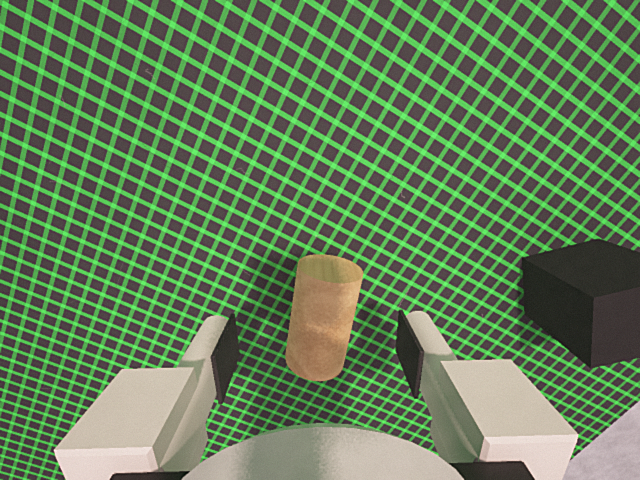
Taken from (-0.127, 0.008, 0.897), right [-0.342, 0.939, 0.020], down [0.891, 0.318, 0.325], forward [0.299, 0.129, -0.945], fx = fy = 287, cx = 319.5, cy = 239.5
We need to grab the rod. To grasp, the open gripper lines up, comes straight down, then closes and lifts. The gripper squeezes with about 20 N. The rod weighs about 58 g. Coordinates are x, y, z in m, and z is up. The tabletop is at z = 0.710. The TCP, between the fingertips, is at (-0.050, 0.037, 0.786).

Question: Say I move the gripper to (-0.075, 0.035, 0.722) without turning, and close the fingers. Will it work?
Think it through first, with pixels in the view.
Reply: Open fingertips: (269, 238) and (382, 236)
Their height above the table: 0.012 m
Way in: clear.
Between the pads: nothing. They close 0.002 m to the side of it.
Answer: No.
